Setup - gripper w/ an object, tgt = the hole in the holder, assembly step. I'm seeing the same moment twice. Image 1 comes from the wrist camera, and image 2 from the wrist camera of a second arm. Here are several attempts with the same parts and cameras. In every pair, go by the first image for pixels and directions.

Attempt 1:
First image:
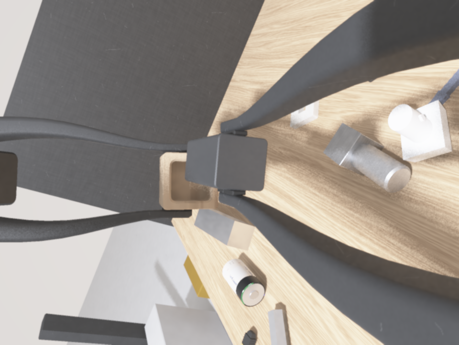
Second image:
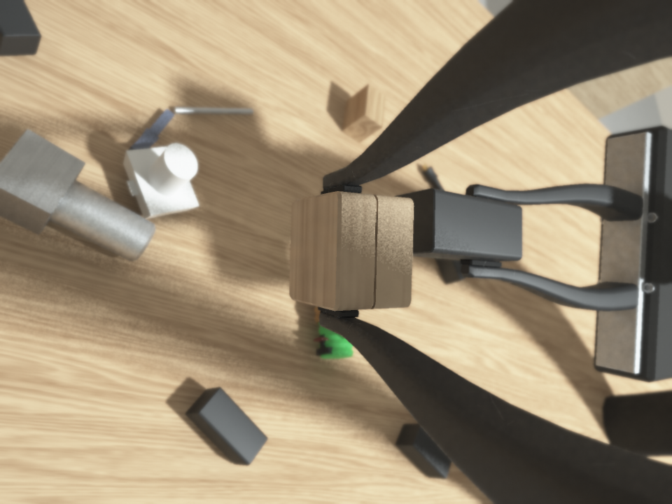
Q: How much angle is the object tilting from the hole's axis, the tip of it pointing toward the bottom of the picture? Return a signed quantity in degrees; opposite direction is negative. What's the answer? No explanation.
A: -3
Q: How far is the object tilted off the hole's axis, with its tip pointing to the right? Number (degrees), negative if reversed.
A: -5
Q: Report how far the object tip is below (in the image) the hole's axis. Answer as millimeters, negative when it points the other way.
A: -9.9
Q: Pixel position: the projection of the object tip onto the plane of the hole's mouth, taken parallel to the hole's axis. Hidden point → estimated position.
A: (200, 163)
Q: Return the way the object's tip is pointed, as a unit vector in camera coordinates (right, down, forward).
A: [-0.37, -0.04, 0.93]
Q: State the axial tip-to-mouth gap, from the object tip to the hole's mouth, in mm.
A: 14.6

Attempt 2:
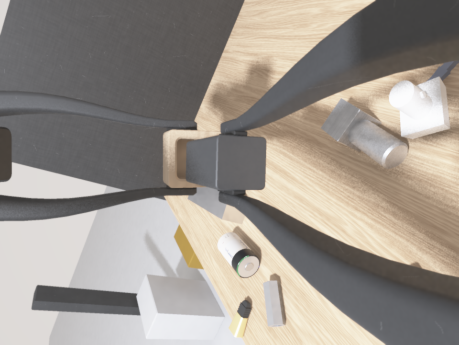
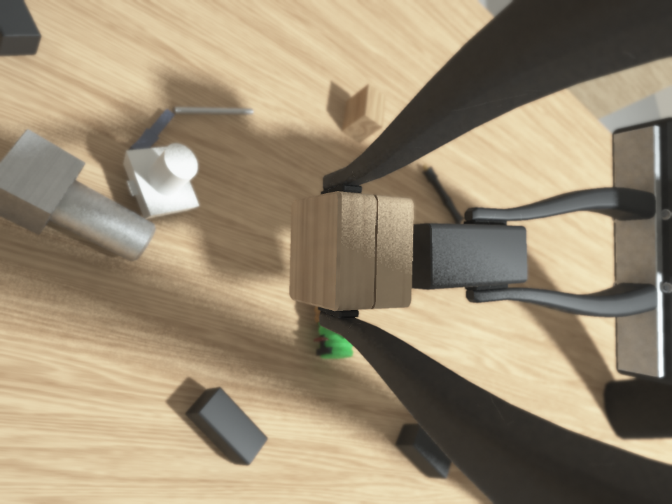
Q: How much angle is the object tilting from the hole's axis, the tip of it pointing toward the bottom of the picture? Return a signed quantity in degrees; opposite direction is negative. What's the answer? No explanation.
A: 2
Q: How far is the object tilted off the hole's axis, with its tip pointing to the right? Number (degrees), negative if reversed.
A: -3
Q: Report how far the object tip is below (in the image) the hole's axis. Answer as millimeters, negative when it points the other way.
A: 1.2
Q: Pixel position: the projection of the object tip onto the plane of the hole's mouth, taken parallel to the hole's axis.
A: (200, 161)
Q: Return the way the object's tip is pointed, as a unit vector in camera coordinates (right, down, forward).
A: [-0.37, -0.04, 0.93]
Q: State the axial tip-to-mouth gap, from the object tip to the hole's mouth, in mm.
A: 11.7

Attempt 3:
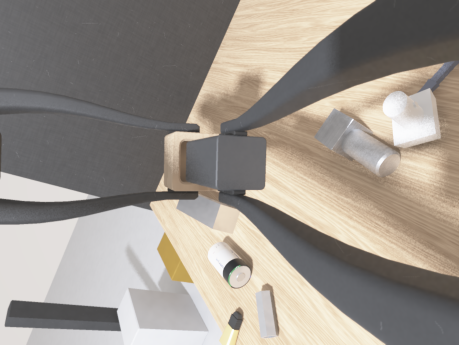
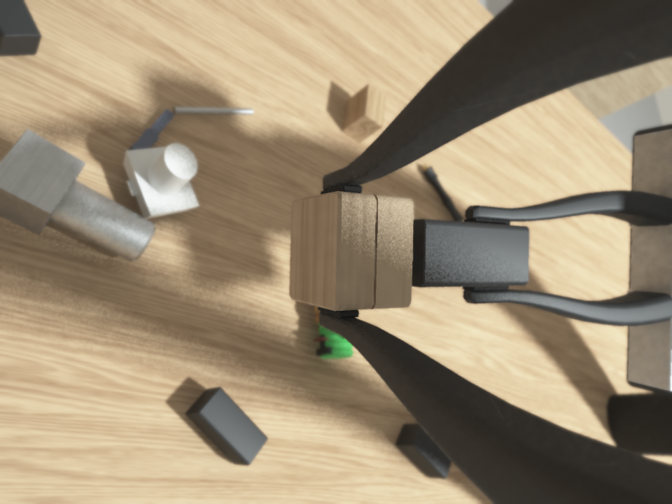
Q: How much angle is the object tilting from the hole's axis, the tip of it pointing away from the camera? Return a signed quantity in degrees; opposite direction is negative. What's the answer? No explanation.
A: 0
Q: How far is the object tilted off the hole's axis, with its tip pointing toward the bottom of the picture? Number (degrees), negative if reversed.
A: 0
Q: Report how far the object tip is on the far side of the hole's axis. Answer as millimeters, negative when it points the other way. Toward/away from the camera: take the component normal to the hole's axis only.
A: 0.0
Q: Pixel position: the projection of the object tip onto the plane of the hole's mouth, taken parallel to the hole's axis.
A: (201, 162)
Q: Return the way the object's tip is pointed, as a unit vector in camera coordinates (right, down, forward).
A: [-0.37, -0.04, 0.93]
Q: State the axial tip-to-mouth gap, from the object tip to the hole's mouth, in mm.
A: 8.1

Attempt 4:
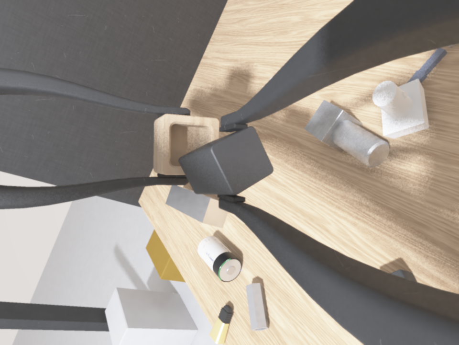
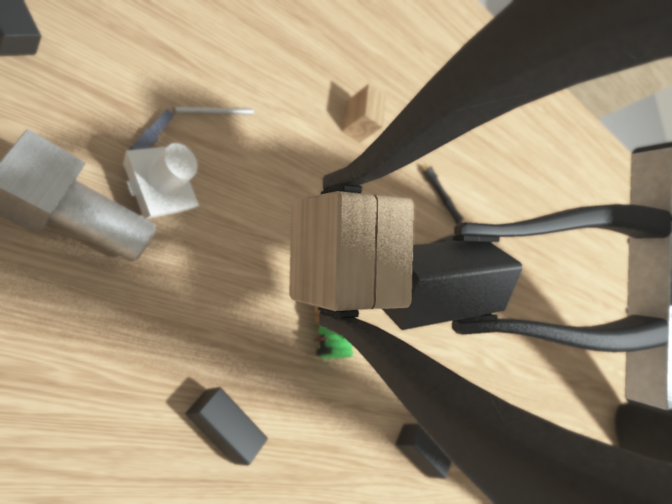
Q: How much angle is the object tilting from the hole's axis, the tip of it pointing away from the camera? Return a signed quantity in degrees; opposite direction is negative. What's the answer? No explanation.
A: -1
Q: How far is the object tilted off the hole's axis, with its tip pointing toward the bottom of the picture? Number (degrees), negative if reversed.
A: 5
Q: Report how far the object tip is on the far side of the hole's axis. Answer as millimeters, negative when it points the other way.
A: 3.7
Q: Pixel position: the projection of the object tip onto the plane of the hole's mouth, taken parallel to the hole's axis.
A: (199, 167)
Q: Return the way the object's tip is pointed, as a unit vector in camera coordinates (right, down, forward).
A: [-0.40, 0.05, 0.91]
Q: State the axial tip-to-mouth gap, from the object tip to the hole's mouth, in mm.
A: 7.4
